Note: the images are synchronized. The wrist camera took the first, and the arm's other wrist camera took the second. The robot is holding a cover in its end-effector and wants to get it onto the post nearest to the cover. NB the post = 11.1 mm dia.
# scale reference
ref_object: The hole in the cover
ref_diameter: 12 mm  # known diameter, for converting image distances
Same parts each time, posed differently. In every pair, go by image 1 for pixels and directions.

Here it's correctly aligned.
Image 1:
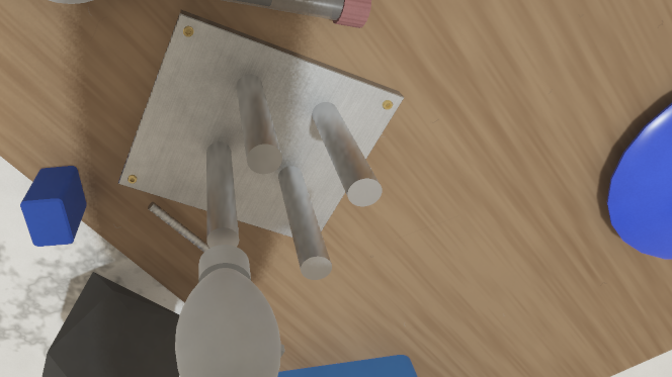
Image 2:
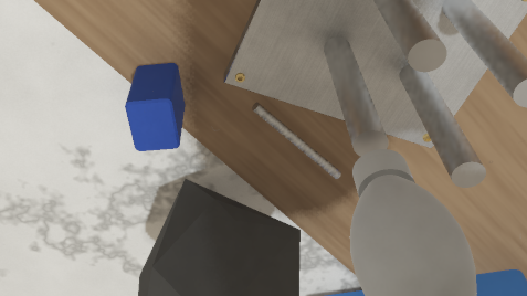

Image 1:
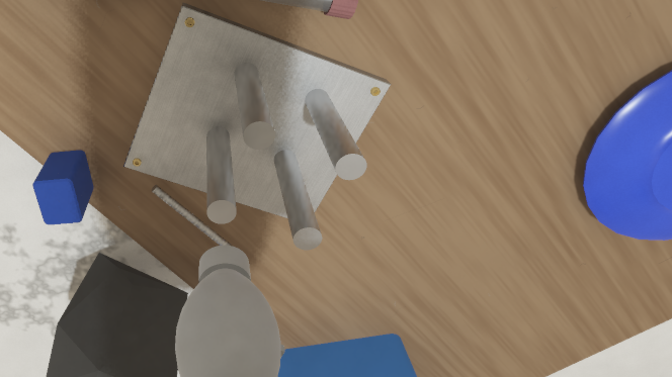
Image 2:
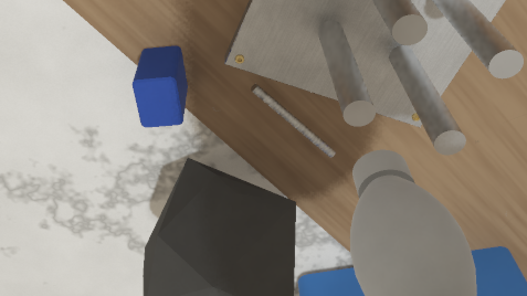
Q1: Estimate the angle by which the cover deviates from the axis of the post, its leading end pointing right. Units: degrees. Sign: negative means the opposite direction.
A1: 0.0
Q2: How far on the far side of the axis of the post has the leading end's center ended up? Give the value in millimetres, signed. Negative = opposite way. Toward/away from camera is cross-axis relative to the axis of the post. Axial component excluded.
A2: 0
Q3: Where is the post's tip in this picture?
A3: [221, 212]

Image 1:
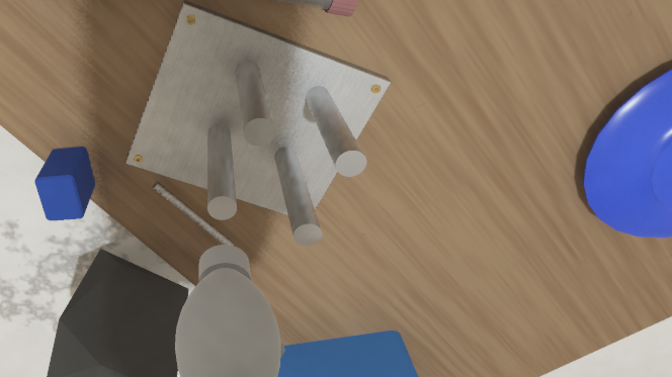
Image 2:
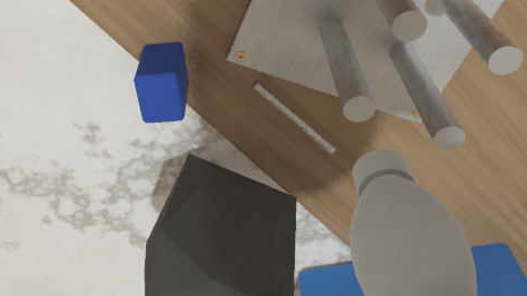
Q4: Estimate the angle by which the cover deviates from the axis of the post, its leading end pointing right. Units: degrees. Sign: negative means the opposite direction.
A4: -0.2
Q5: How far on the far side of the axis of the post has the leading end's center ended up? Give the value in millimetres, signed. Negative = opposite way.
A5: 0
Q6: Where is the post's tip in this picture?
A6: [222, 208]
